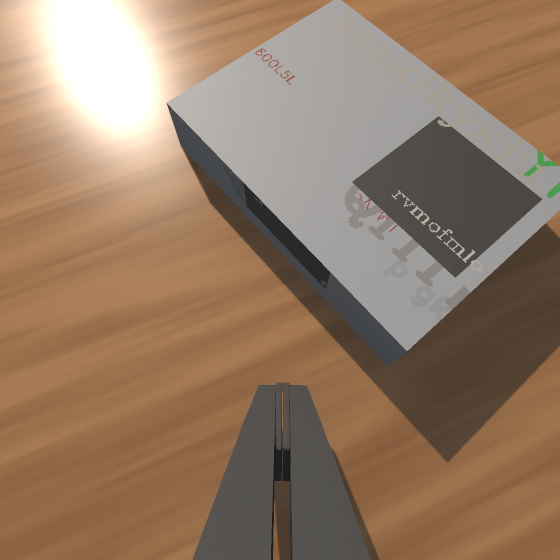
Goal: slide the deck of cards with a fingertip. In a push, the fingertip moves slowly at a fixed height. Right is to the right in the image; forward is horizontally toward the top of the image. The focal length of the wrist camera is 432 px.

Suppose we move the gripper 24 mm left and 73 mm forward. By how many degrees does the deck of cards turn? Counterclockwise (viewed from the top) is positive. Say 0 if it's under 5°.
-9

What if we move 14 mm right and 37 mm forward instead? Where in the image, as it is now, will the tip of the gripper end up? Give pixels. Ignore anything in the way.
[334, 253]

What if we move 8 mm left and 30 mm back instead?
[245, 546]
